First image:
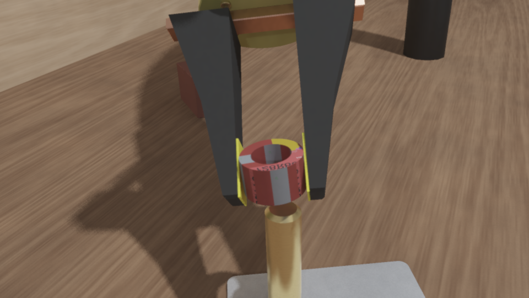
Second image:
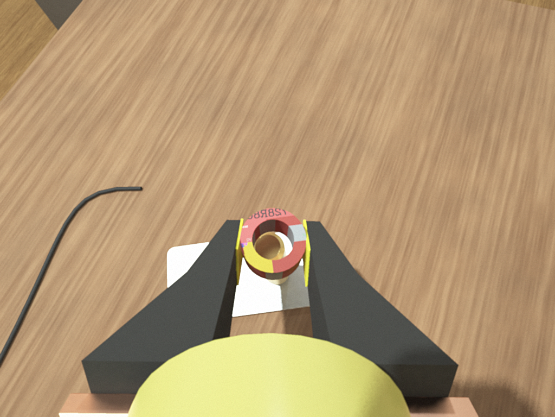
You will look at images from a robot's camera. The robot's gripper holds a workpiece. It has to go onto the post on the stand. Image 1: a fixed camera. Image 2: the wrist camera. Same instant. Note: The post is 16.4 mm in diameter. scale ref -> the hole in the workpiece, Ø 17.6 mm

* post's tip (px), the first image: (283, 208)
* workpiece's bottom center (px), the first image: (275, 187)
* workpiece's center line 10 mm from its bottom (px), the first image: (272, 168)
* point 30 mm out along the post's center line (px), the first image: (281, 148)
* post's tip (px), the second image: (267, 246)
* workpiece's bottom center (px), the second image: (272, 249)
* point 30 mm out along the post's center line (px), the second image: (260, 226)
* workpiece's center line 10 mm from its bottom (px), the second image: (273, 244)
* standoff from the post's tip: 8.2 mm
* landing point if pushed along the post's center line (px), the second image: (274, 254)
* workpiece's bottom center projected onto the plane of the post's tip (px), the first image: (275, 203)
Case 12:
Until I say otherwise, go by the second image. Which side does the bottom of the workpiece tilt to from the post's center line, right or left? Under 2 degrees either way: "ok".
left
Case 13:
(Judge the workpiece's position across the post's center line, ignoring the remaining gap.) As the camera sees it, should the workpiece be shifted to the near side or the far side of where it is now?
the far side
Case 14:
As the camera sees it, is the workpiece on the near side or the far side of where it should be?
the near side
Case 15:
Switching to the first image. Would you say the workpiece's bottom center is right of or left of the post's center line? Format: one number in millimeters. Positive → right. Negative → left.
-3.1
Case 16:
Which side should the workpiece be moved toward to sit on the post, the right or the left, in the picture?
right
